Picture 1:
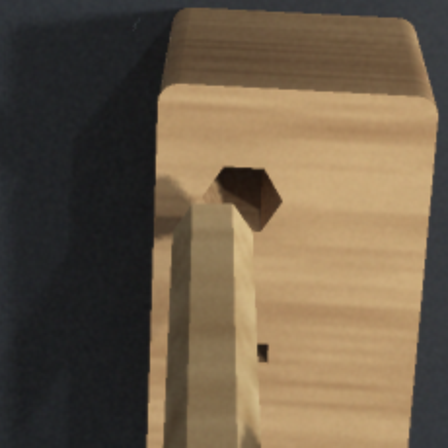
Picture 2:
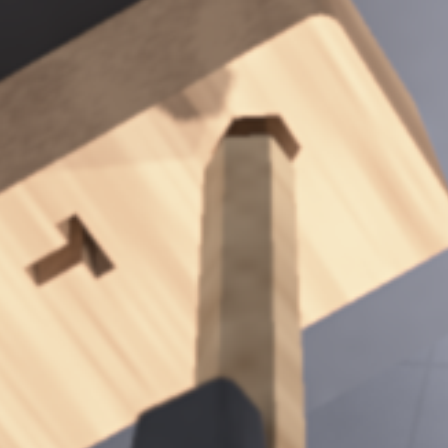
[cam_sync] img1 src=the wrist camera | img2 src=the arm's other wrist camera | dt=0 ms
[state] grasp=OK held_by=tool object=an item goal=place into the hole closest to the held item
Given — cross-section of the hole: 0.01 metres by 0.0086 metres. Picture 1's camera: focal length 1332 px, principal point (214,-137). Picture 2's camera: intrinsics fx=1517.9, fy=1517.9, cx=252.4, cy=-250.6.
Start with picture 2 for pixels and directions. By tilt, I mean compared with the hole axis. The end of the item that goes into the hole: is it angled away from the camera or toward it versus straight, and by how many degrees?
Toward the camera, 5°

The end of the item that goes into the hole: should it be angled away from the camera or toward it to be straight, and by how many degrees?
Away from the camera, 5°

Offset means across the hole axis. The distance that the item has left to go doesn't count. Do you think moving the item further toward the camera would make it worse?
Yes

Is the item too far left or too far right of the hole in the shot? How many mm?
Left, 1.1 mm

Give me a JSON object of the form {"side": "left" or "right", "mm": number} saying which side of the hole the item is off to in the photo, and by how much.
{"side": "left", "mm": 1.1}

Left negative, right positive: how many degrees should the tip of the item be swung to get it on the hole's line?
-7°

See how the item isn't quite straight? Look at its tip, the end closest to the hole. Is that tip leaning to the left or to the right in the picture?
Right
